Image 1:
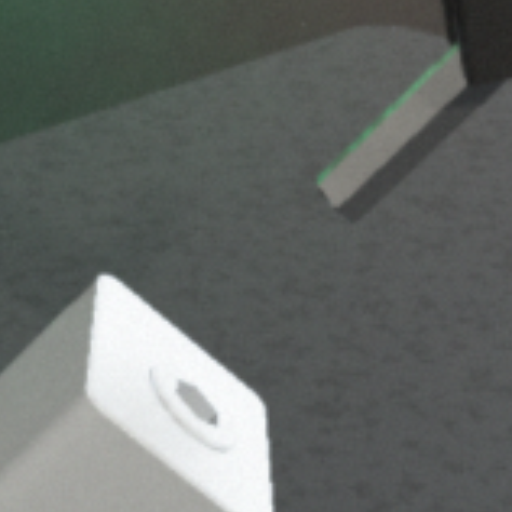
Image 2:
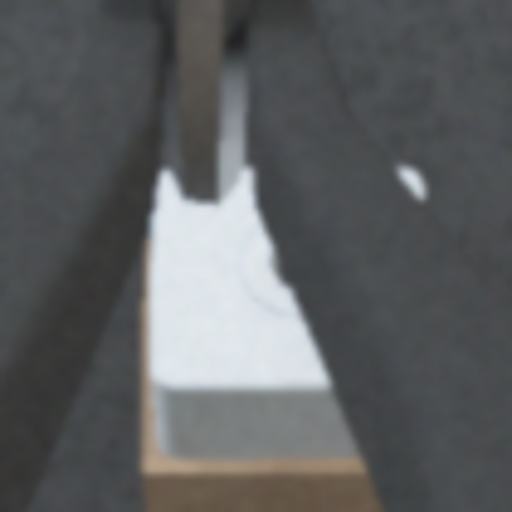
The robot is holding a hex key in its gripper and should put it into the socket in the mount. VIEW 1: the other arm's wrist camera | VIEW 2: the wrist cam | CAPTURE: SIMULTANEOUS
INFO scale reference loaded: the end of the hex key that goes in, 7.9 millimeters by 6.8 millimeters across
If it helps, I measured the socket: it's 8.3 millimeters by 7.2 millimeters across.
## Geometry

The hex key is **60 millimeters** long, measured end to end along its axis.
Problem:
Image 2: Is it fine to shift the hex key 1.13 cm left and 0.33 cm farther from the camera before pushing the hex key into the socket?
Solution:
No. That move goes the wrong way. Twist the hex key 8° counterclockwise, as seen from its rear end. Move the hex key 1.13 cm right and 0.33 cm farther from the camera. Then slide it straight in.
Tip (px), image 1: (335, 201)
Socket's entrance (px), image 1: (197, 402)
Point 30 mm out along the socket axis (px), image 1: (370, 239)
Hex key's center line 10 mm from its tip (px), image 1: (392, 146)
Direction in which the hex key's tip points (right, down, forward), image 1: [-0.70, 0.66, 0.28]
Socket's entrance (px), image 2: (299, 262)
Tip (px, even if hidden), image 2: (205, 178)
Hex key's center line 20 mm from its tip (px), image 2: (205, 83)
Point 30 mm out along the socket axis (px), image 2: (313, 147)
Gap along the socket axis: 2.77 cm
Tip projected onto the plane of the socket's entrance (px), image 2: (205, 281)
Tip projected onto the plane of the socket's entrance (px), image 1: (182, 346)

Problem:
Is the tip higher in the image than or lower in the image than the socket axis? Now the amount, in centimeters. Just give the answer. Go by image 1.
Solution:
0.63 cm higher

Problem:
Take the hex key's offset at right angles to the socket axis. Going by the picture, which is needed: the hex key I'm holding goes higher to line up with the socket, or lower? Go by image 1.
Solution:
lower
